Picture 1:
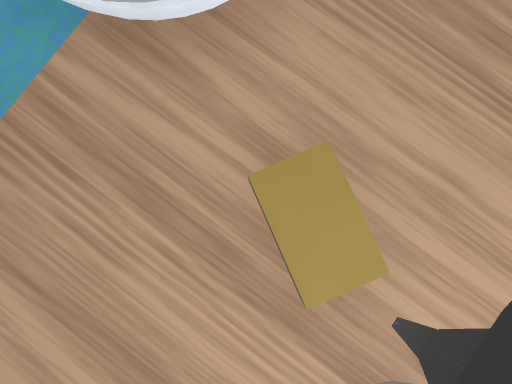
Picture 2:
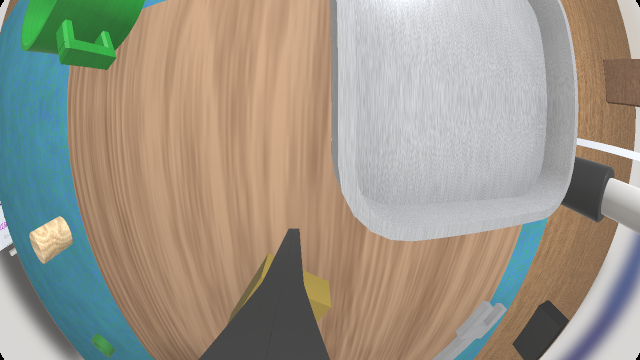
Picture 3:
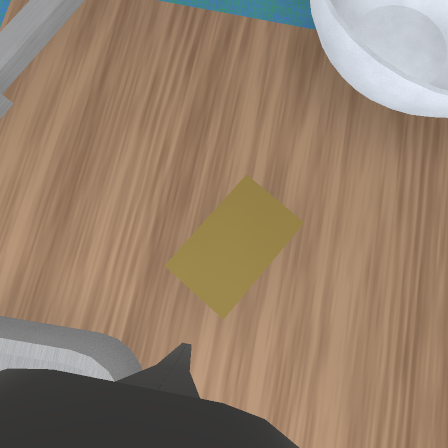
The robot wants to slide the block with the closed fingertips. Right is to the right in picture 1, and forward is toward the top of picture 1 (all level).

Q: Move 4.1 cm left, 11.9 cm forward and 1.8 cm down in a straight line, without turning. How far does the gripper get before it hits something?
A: About 2.5 cm
